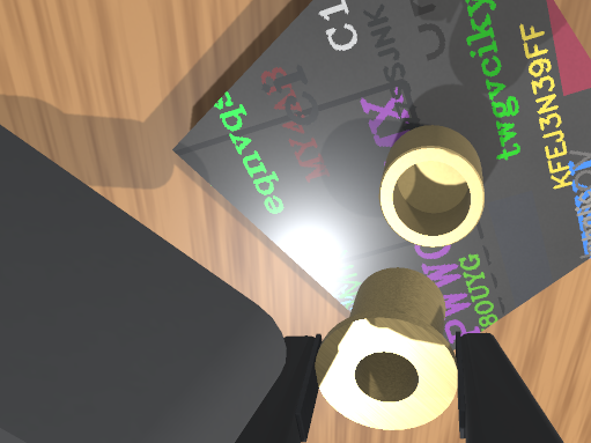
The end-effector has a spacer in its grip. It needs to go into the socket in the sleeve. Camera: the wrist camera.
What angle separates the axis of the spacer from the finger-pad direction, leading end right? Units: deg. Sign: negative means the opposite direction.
+4

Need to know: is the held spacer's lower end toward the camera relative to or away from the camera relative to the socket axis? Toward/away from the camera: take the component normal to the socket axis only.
away
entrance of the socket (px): (431, 199)
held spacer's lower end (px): (400, 307)
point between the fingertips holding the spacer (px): (389, 346)
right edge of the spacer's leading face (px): (445, 313)
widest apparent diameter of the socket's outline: 78 px
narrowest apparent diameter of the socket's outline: 74 px
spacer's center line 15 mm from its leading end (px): (391, 352)
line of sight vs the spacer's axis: 33°

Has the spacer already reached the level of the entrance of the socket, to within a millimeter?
no
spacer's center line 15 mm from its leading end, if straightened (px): (395, 352)
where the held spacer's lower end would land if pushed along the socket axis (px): (411, 219)
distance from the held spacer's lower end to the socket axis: 7.4 mm
